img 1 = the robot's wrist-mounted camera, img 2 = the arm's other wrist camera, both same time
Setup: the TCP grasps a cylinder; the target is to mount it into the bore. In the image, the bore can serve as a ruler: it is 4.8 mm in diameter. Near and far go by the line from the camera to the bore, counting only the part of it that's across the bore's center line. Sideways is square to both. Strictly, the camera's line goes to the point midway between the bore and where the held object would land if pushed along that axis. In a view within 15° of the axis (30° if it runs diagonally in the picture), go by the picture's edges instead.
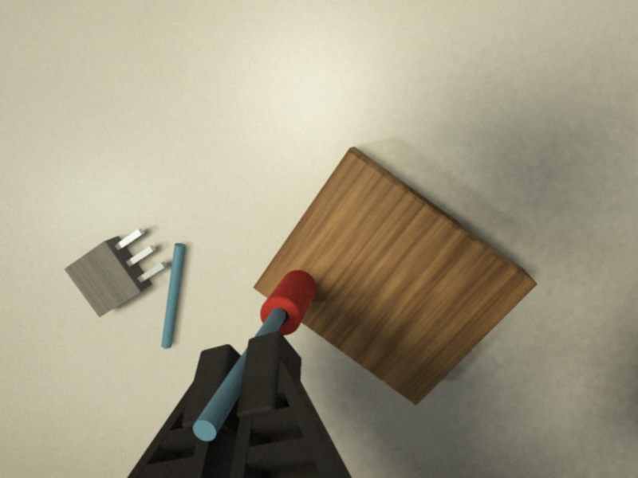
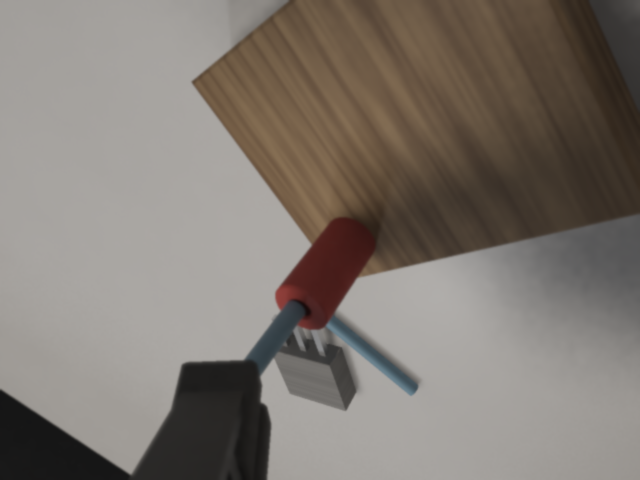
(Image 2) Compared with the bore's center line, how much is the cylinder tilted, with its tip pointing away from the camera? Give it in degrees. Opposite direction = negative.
0
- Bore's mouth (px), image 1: (280, 316)
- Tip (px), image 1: (278, 314)
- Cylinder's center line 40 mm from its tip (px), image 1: (223, 401)
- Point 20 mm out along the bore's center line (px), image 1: (257, 352)
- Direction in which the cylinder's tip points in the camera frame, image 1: [0.18, -0.26, 0.95]
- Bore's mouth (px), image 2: (299, 309)
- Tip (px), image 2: (295, 308)
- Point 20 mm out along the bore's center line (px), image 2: (245, 385)
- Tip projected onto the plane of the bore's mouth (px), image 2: (296, 308)
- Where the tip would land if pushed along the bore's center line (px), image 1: (278, 314)
